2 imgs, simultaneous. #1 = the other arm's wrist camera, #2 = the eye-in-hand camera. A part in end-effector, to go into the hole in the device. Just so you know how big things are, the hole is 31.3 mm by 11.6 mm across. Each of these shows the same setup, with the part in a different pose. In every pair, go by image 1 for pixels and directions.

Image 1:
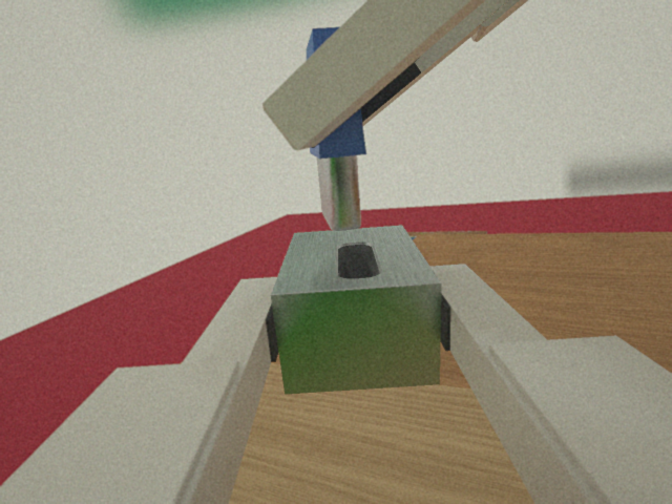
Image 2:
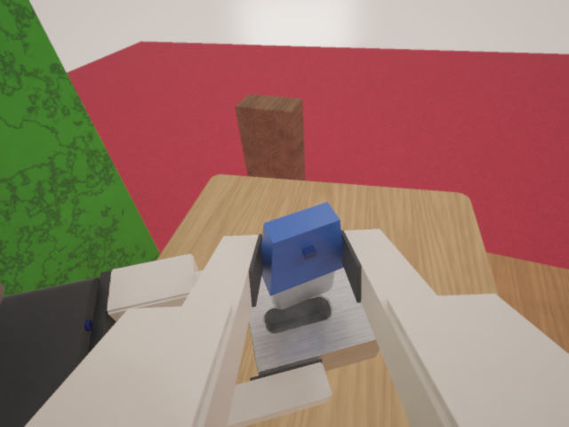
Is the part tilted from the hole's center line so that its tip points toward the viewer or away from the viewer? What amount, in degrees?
0.7° toward
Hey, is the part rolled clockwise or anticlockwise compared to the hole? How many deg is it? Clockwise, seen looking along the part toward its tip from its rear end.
8.1° anticlockwise
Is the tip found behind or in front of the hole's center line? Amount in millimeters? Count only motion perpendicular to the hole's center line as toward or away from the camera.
3.5 mm behind
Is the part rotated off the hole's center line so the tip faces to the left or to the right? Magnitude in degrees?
0.5° right
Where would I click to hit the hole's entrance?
(356, 258)

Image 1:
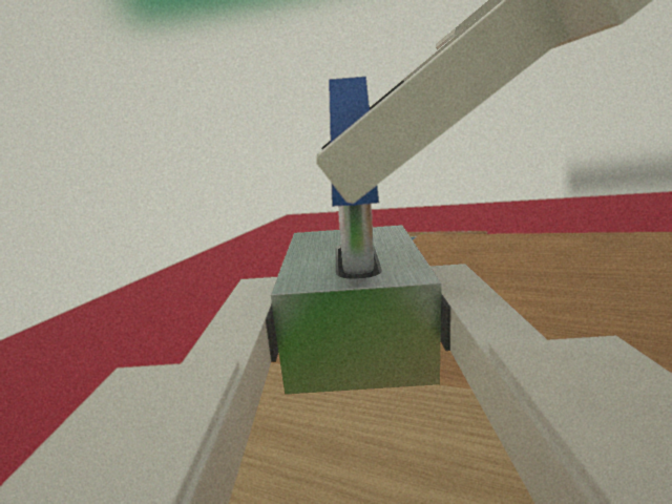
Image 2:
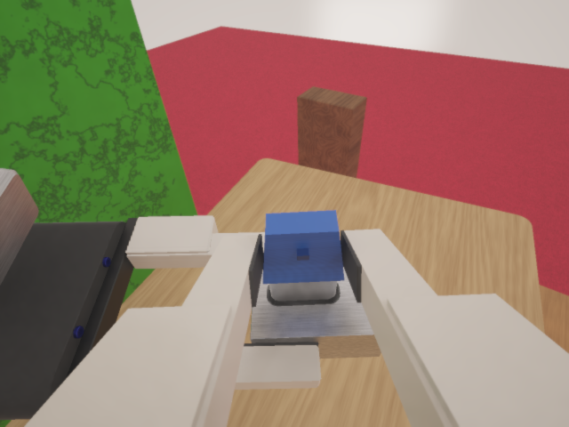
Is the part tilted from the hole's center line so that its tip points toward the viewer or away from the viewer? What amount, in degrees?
0.0°
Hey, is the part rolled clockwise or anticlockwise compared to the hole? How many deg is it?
0.0°
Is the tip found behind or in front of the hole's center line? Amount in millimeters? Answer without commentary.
0.0 mm
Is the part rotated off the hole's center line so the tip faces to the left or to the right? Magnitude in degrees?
0.0°
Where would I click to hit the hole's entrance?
(356, 258)
